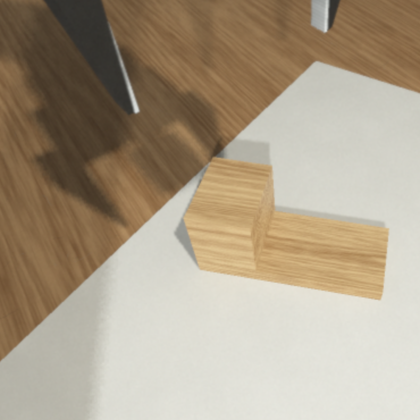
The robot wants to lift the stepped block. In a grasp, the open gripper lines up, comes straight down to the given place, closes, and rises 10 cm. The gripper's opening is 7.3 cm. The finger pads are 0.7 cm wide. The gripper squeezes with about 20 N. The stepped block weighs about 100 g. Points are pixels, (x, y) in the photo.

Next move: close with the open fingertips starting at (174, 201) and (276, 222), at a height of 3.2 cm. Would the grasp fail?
No
